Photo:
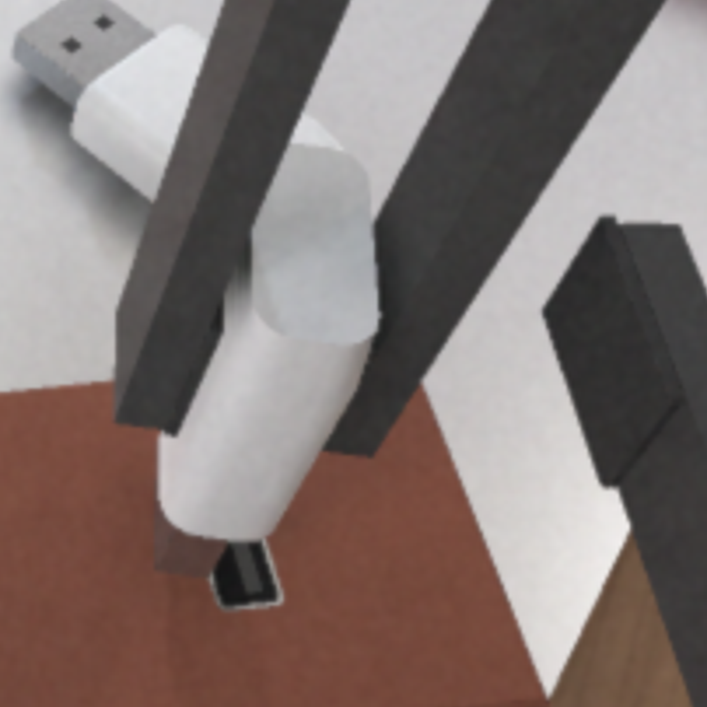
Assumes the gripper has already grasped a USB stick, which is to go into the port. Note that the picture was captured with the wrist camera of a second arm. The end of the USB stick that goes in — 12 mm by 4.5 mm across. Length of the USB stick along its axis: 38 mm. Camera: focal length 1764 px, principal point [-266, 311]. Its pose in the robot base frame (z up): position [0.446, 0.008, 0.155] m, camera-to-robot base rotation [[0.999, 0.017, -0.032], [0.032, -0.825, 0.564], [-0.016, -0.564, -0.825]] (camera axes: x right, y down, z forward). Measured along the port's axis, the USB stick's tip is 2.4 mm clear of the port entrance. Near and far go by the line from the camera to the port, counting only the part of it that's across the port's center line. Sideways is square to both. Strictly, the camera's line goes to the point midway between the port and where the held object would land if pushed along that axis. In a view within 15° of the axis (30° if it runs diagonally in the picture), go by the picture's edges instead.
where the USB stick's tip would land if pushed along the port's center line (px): [175, 524]
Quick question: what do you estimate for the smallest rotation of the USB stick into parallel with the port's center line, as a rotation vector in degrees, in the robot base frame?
[0, -2, 0]
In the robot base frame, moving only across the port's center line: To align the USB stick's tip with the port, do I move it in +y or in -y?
-y
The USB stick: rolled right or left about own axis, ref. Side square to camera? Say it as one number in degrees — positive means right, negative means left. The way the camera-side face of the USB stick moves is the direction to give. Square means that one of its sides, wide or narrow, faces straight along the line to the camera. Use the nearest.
21.5
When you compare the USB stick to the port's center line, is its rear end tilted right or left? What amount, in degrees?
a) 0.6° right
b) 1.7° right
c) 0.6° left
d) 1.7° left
b
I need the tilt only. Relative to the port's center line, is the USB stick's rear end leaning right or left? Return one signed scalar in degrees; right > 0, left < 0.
1.7
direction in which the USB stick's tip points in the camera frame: [-0.02, 0.56, 0.83]
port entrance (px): [230, 536]
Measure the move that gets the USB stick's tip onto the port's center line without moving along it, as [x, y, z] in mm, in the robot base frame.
[4.4, -1.0, 0.0]
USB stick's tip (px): [181, 510]
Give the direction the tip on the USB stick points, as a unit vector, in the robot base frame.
[-0.03, 0.00, -1.00]
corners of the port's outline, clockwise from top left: [182, 474], [238, 468], [280, 601], [221, 608]
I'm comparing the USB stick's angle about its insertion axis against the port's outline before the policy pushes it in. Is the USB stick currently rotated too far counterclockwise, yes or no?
No.
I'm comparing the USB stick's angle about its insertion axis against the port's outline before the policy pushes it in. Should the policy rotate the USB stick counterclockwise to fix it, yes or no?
Yes.
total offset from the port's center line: 5 mm
